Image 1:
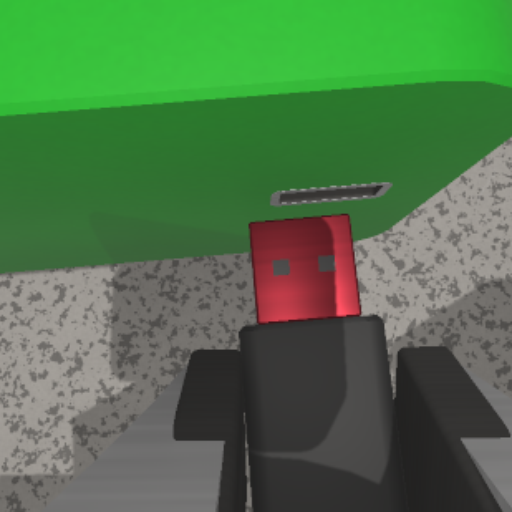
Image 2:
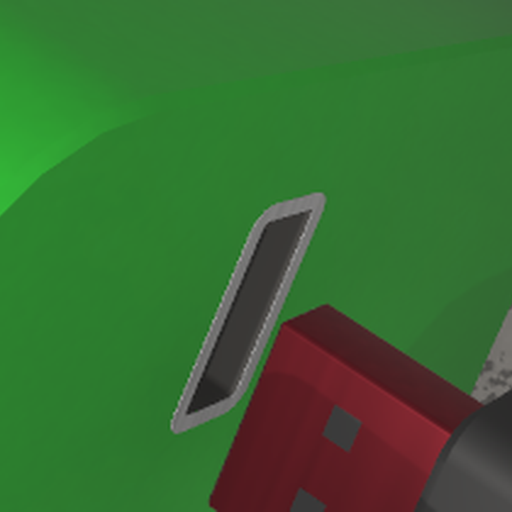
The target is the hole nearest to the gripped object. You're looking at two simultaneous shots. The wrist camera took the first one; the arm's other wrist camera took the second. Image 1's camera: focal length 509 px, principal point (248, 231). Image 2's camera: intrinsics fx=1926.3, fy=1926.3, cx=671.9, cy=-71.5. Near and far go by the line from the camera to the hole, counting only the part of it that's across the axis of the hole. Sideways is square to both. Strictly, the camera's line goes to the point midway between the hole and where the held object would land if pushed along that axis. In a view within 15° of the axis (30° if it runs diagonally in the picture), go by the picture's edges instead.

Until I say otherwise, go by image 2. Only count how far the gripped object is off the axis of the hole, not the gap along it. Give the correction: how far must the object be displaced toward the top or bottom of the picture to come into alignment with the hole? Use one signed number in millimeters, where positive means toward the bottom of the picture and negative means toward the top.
-3 mm
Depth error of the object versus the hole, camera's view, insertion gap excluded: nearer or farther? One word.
farther
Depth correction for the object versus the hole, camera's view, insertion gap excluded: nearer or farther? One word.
nearer
